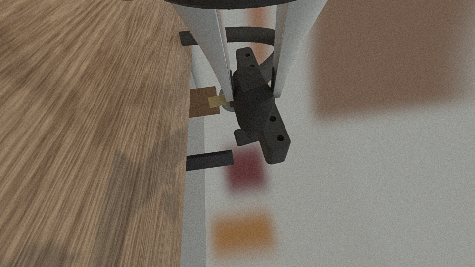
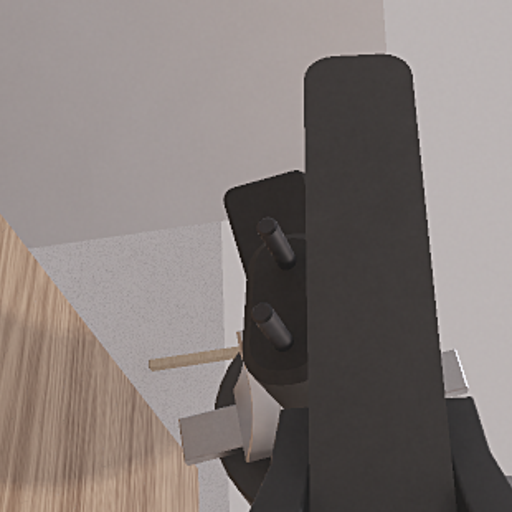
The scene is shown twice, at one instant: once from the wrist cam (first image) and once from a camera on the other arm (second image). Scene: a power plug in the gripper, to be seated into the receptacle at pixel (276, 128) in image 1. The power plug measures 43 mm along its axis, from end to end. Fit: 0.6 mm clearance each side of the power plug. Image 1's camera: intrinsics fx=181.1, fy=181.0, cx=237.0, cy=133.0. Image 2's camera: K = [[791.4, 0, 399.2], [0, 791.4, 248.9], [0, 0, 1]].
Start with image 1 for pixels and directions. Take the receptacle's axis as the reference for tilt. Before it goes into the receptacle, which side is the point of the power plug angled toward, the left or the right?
It's angled toward the left.
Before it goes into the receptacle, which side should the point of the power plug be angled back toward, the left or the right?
It should be angled back toward the right.
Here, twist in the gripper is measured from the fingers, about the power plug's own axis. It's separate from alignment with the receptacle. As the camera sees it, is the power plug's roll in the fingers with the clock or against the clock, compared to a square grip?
against the clock
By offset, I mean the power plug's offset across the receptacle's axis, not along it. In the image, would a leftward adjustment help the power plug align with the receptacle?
No
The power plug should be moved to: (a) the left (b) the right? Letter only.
b
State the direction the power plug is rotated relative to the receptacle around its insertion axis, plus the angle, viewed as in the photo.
counterclockwise, 2°
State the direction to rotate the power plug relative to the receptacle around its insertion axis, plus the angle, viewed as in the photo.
clockwise, 2°
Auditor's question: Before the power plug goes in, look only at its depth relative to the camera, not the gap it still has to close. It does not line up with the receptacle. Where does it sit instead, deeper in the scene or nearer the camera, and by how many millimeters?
Nearer the camera, 2.4 mm
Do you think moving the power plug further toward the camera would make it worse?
Yes
